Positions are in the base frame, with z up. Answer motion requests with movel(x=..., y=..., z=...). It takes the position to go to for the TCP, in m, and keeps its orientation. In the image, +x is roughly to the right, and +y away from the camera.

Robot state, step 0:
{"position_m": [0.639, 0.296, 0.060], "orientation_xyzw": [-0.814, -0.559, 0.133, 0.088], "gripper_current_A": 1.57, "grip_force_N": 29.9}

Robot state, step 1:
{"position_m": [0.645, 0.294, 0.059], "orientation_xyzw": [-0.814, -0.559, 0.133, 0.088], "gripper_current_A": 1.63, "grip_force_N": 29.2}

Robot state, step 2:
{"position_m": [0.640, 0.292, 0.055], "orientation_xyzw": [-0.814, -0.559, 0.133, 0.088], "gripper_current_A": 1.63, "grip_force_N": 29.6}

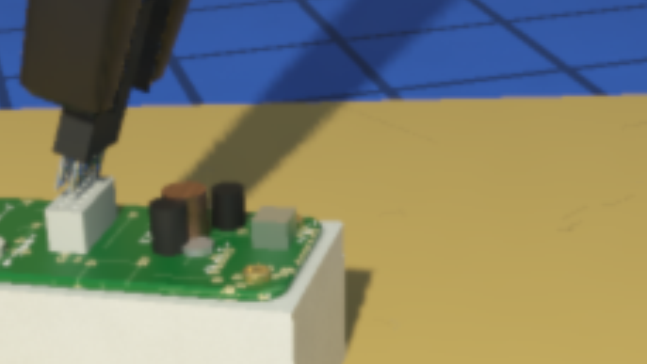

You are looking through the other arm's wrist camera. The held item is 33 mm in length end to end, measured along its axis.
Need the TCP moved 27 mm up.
movel(x=0.640, y=0.292, z=0.082)
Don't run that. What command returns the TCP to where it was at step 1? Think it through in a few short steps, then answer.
Now at [0.640, 0.292, 0.055]
Move by [0.005, 0.002, 0.004]
x: 0.640 + 0.005 = 0.645
y: 0.292 + 0.002 = 0.294
z: 0.055 + 0.004 = 0.059
Answer: movel(x=0.645, y=0.294, z=0.059)
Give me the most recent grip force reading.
29.6 N
